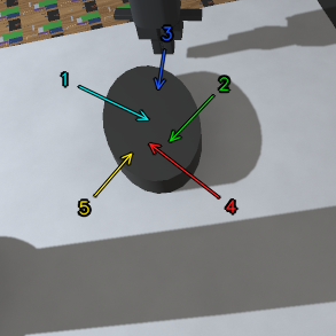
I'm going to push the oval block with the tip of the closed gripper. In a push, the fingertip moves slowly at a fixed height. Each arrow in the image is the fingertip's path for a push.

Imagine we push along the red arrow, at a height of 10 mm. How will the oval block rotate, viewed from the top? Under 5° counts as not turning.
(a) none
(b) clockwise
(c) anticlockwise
b
